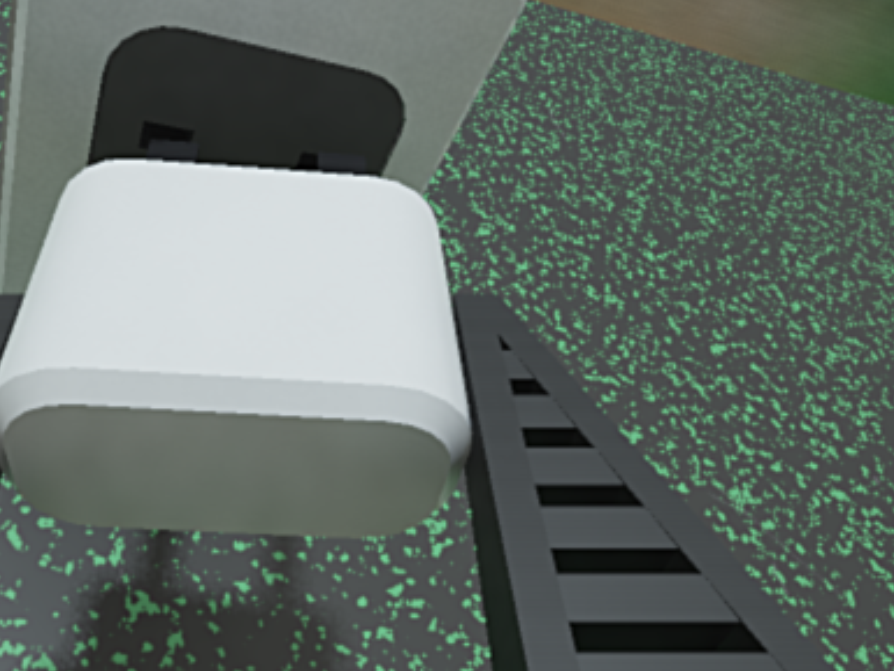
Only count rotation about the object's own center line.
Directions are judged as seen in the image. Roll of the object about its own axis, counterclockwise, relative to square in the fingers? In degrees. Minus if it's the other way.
-5

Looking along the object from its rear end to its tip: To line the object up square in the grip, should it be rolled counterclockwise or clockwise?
Counterclockwise
